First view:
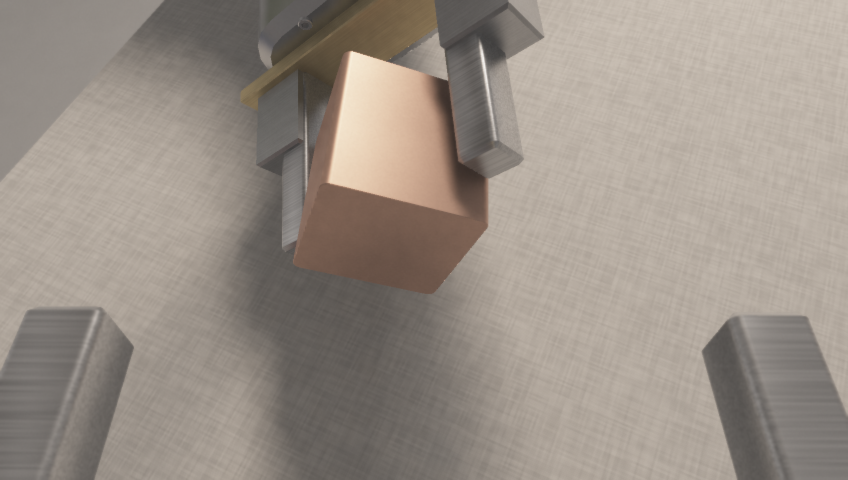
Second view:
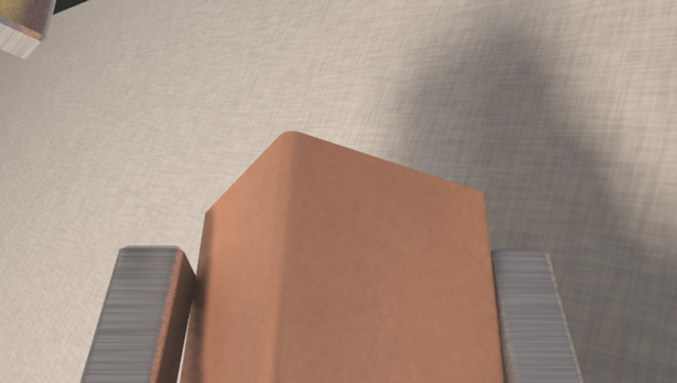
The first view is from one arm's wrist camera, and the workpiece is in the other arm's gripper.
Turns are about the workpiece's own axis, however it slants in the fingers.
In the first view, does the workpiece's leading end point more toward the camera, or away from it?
toward
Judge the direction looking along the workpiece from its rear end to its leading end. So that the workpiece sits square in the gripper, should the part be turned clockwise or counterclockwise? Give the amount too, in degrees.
counterclockwise, 30.2°
